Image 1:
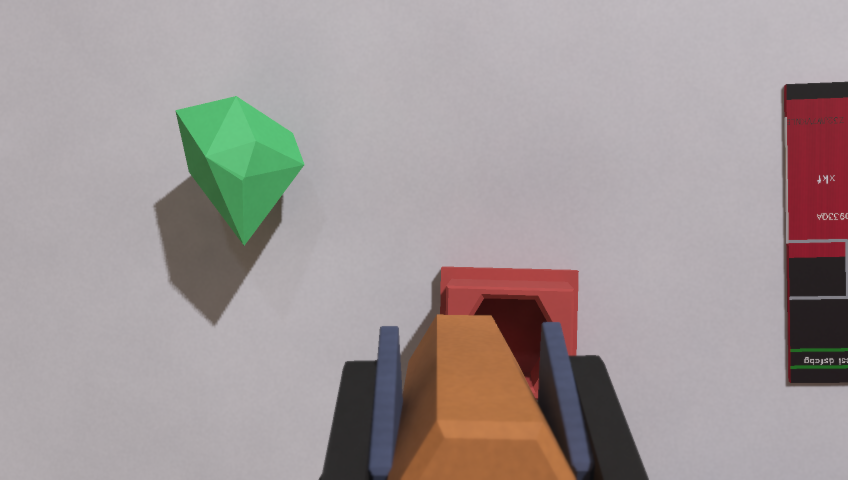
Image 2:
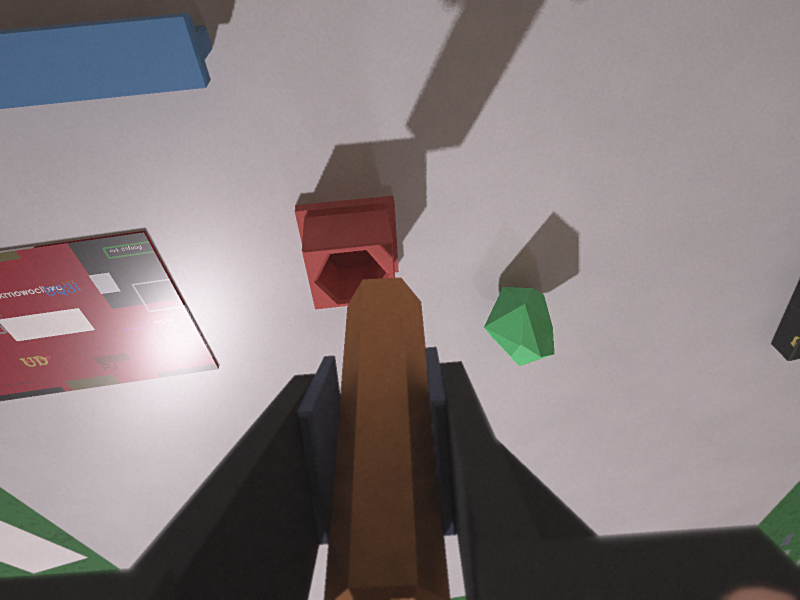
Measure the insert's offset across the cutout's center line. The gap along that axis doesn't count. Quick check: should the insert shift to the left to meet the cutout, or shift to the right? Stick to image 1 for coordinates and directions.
It should shift to the right.

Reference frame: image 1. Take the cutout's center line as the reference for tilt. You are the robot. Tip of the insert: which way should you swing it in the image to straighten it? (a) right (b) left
a

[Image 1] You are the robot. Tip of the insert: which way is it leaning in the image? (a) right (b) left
b

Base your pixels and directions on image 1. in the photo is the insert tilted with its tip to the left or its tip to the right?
left

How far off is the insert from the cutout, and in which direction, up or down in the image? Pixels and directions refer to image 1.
1.0 mm down
